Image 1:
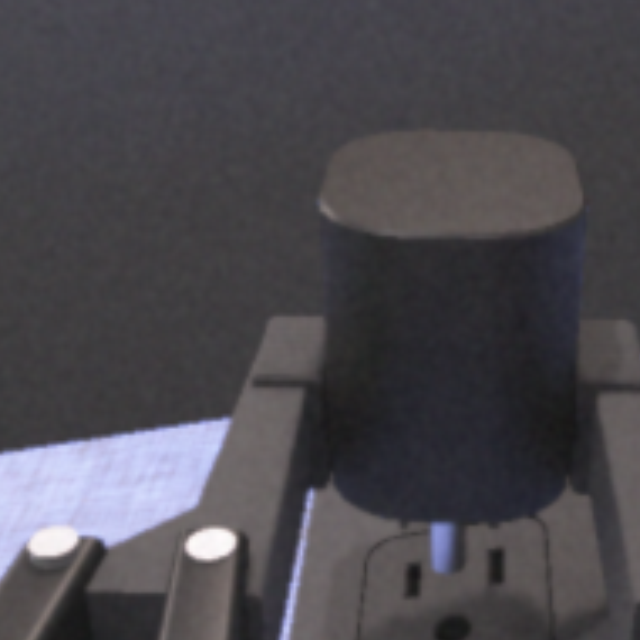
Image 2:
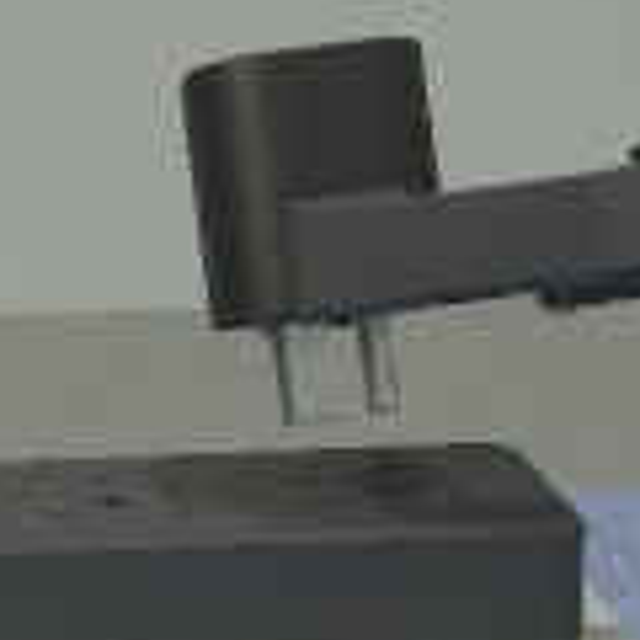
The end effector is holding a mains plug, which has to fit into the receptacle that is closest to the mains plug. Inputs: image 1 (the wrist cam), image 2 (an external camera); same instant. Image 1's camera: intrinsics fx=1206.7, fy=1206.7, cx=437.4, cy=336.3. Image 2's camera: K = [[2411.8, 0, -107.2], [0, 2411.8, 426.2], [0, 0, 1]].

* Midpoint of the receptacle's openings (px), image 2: [348, 491]
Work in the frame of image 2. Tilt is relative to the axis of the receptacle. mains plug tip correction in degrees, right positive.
-8
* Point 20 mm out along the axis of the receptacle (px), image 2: [349, 361]
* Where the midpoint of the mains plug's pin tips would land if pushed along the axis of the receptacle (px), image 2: [344, 488]
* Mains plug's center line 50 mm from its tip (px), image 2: [300, 86]
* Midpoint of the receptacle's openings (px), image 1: [453, 598]
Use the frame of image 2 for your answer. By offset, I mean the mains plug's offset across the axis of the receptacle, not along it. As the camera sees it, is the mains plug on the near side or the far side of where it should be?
the far side
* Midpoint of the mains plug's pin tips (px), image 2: [344, 417]
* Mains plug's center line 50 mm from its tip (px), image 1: [453, 204]
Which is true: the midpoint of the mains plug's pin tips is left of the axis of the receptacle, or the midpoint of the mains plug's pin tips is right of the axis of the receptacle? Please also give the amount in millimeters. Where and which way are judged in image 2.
Left, 0.7 mm
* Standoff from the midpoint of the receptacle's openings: 11.0 mm
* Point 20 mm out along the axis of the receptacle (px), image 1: [418, 495]
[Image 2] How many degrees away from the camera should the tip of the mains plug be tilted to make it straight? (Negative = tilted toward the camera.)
14°
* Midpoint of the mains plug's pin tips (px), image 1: [448, 538]
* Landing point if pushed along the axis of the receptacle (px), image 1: [467, 594]
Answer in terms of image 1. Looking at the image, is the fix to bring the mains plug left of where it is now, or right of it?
The fix is to bring it left.
